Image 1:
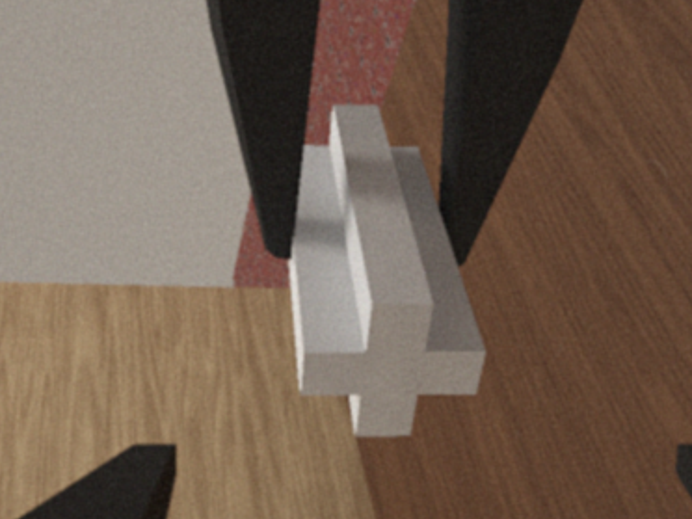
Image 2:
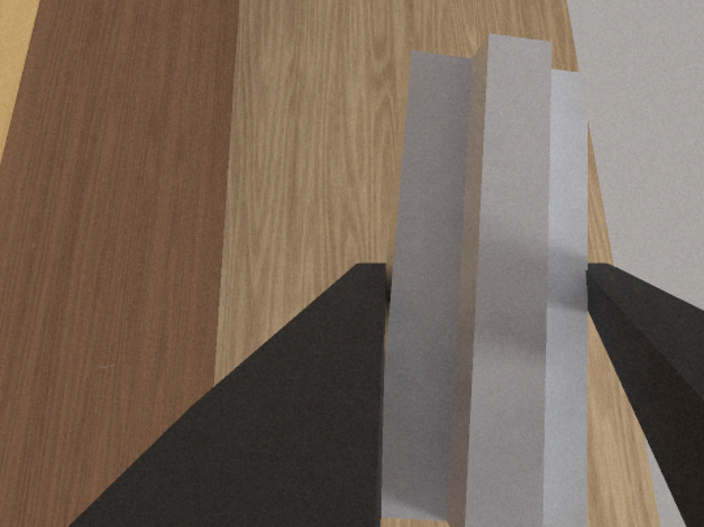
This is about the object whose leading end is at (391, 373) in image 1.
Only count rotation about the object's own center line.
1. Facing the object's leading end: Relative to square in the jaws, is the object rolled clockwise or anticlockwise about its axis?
anticlockwise
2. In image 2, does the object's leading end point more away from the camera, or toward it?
away
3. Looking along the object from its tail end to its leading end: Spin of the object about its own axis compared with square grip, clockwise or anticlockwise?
clockwise
